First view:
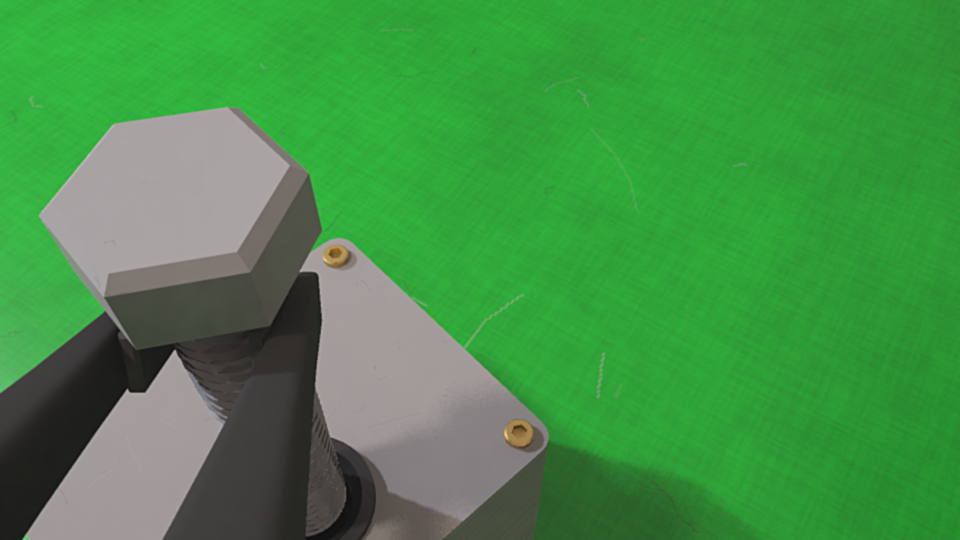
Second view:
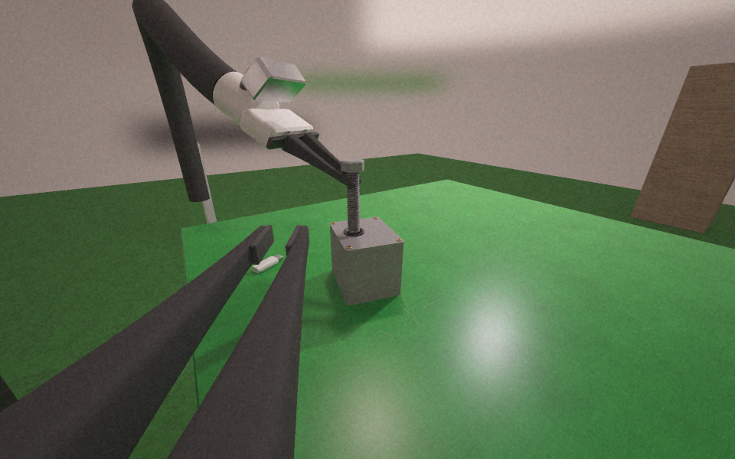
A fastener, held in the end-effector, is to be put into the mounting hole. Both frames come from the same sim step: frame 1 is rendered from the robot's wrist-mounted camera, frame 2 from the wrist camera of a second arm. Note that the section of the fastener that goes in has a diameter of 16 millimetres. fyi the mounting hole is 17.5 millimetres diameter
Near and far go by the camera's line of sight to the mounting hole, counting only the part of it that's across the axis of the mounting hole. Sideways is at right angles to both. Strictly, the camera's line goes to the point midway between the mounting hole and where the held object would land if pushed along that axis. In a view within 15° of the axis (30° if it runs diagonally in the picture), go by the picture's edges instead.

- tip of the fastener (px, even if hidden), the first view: (306, 498)
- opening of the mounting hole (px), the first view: (305, 498)
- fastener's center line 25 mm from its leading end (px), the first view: (281, 440)
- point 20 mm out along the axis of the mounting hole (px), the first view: (286, 453)
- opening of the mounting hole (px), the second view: (353, 230)
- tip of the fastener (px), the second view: (353, 230)
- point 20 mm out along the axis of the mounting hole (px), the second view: (353, 216)
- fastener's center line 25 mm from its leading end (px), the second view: (353, 212)
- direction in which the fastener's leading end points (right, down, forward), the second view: [0.00, 0.92, 0.38]
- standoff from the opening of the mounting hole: 0.000 m
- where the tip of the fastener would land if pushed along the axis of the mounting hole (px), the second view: (353, 230)
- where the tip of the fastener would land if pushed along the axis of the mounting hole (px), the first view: (306, 498)
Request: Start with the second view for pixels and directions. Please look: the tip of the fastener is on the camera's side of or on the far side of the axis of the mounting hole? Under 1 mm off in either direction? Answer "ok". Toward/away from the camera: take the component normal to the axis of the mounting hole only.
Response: ok
